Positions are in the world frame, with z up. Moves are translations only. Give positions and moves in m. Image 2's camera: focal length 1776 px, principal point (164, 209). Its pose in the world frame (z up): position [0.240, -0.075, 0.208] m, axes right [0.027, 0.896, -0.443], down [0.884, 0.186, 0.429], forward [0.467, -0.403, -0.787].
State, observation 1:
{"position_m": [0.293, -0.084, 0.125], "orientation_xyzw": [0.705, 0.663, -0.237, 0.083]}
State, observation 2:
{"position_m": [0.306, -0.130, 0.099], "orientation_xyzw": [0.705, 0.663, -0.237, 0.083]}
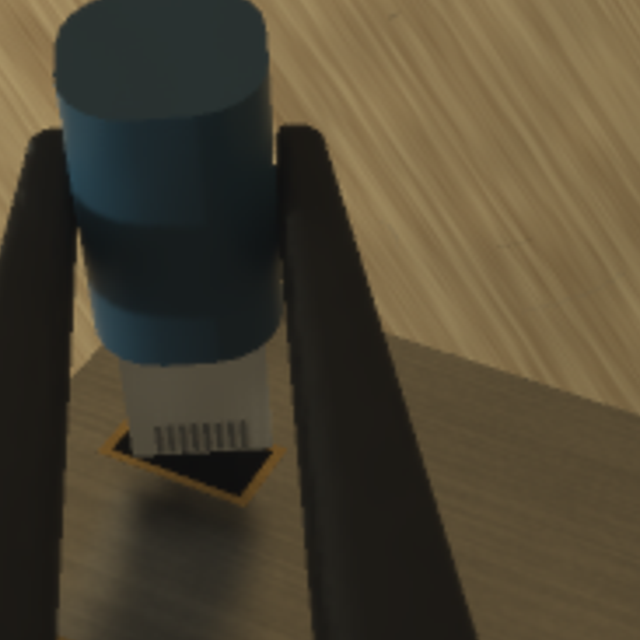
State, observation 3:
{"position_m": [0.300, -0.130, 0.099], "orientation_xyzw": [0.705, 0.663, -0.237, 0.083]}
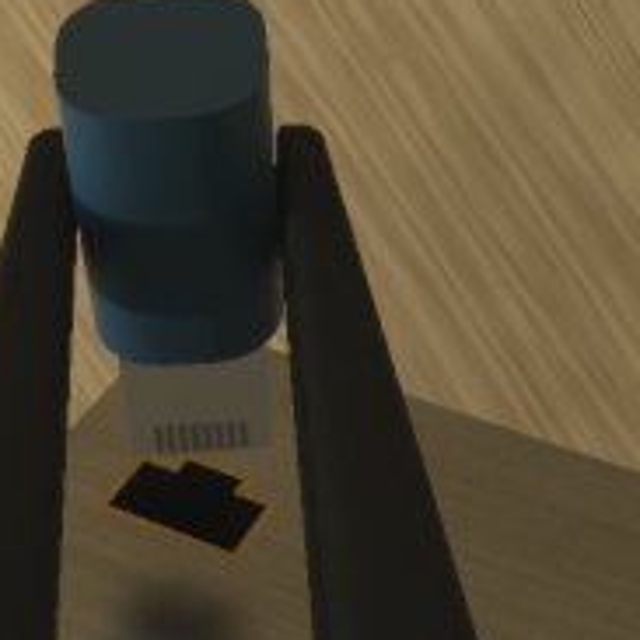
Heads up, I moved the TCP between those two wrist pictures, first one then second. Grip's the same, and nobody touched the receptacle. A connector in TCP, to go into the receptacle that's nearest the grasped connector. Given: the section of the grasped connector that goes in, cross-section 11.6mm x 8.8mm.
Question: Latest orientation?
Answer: [0.705, 0.663, -0.237, 0.083]
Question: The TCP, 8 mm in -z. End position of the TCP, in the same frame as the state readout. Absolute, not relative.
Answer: [0.300, -0.130, 0.091]
